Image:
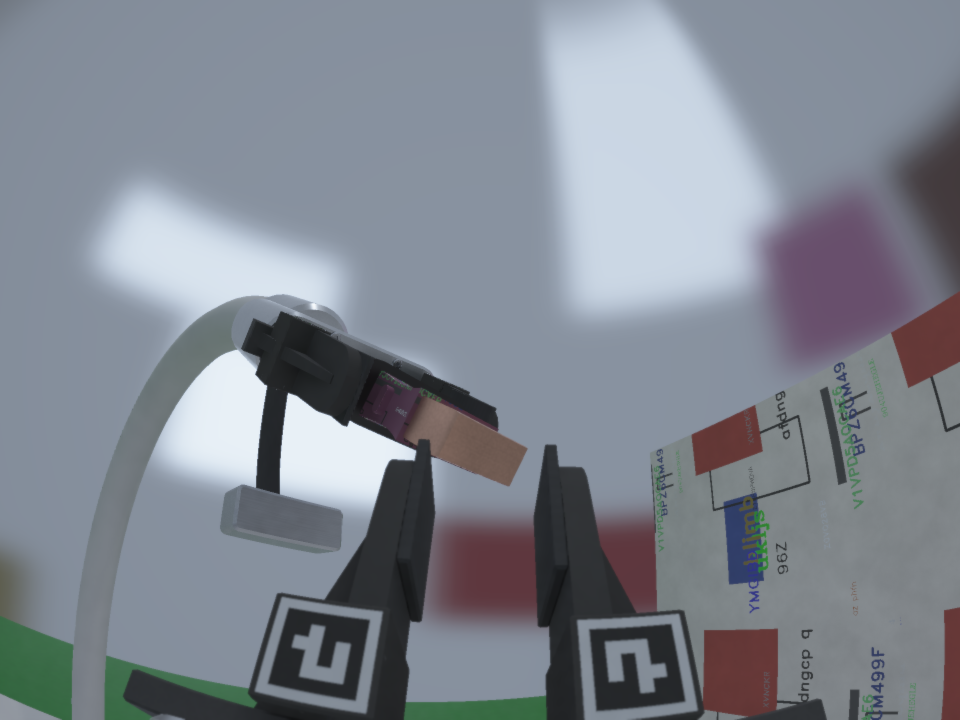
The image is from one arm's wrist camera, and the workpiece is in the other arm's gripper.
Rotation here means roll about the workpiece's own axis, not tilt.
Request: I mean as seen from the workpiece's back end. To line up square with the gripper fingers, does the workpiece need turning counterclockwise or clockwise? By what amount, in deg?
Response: 6° clockwise
